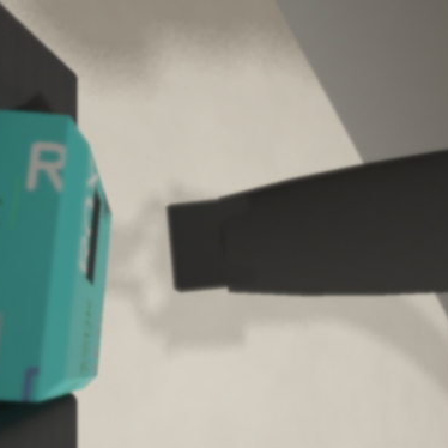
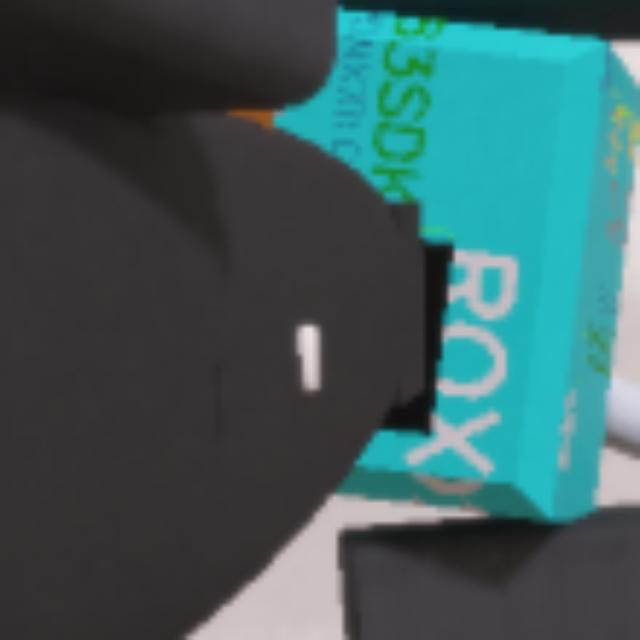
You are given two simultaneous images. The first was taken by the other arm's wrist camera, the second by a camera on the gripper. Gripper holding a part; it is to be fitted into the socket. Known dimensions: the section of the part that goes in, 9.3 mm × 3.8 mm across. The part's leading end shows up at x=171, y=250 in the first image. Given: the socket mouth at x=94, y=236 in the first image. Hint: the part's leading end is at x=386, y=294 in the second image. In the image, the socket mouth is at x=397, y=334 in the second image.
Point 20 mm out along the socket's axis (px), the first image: x=267, y=248
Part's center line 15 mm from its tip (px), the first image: x=309, y=235
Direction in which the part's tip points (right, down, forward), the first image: [-0.99, 0.10, 0.06]
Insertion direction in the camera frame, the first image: [-1.00, -0.06, -0.04]
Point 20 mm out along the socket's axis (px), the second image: x=279, y=296
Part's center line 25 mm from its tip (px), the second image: x=289, y=328
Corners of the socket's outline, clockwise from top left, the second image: x=362, y=232, x=454, y=243, x=431, y=436, x=339, y=425
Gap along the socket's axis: 8.9 mm
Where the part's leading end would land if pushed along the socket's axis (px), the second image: x=430, y=311
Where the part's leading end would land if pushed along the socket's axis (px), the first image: x=90, y=244
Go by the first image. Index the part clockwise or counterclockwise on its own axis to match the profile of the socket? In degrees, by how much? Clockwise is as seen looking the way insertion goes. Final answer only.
Clockwise, 6°
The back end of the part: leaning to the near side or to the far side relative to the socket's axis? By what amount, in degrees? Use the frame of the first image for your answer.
Near side, 5°
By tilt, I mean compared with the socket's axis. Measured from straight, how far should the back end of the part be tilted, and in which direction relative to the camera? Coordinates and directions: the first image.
5°, away from the camera
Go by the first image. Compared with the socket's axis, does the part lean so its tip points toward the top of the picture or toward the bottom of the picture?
Down
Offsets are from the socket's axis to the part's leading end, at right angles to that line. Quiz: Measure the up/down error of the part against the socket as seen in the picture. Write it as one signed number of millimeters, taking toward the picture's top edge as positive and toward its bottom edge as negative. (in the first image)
-0.9 mm
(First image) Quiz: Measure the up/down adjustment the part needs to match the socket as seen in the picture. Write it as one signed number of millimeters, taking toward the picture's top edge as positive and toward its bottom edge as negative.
+0.9 mm
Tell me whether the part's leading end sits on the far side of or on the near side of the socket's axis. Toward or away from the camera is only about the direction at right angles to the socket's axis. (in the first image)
Near side
